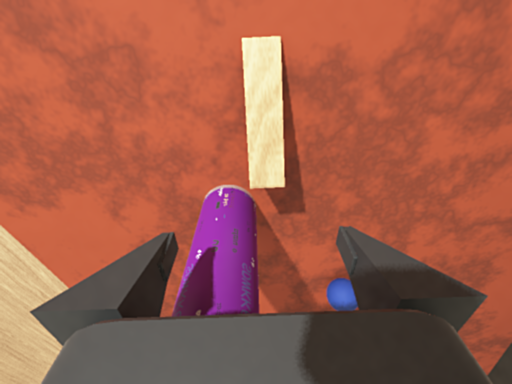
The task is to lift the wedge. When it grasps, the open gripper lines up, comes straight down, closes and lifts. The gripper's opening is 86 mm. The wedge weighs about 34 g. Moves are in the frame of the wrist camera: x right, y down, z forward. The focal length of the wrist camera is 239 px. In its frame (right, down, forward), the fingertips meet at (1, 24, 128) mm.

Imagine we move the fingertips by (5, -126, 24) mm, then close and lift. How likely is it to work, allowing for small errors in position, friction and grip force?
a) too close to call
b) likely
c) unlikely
c

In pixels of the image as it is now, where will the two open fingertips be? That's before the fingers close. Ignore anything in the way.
(196, 34) and (332, 30)

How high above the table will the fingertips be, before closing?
13 mm

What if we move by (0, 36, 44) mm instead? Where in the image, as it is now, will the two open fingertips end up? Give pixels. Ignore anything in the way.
(196, 277) and (316, 273)

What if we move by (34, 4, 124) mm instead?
(247, 220) and (328, 217)

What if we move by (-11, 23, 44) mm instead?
(181, 260) and (301, 255)

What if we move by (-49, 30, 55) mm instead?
(137, 264) and (249, 260)
